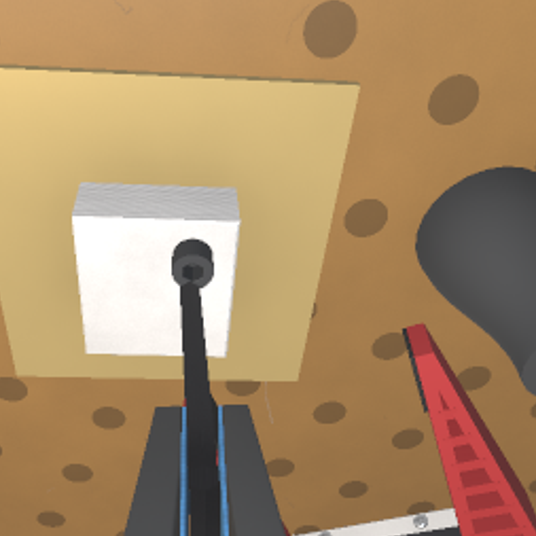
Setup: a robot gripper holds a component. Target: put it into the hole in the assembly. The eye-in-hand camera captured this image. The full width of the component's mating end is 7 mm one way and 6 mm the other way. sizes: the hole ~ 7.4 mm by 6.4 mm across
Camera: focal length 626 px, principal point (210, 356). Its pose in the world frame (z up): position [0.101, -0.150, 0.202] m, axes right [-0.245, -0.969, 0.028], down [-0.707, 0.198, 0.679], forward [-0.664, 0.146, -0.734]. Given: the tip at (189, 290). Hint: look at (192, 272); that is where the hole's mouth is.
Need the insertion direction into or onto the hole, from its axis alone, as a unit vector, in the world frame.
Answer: [0.00, 0.00, -1.00]
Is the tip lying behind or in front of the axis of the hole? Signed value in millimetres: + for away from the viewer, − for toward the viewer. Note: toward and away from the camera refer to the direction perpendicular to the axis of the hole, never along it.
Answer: -1.8
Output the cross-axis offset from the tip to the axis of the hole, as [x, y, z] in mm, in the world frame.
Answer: [-2.0, -0.5, 0.0]
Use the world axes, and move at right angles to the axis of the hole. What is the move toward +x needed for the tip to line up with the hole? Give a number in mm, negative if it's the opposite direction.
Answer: -2.0
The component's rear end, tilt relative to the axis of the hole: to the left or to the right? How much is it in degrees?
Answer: Right, 1.9 degrees
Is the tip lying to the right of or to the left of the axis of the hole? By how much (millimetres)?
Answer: Left, 1.0 mm
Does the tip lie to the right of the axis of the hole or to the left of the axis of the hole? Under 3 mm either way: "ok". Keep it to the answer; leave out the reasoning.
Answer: ok
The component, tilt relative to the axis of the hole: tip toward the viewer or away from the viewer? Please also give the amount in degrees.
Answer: Away, 7.5 degrees
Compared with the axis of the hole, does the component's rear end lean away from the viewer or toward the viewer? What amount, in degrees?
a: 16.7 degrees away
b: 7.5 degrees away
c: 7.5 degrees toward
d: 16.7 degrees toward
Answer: c
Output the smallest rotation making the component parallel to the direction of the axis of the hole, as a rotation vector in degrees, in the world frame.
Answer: [-4, -7, 0]
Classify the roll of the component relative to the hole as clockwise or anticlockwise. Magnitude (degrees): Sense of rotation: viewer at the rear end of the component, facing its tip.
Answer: Hard to tell from this view: probably between 14.0 degrees clockwise and 14.0 degrees anticlockwise. I'd look again from closer, or from another side.
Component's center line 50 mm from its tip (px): (197, 393)
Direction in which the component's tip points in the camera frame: [-0.06, -0.58, 0.81]
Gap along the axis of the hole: 12.0 mm
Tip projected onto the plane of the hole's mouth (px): (189, 268)
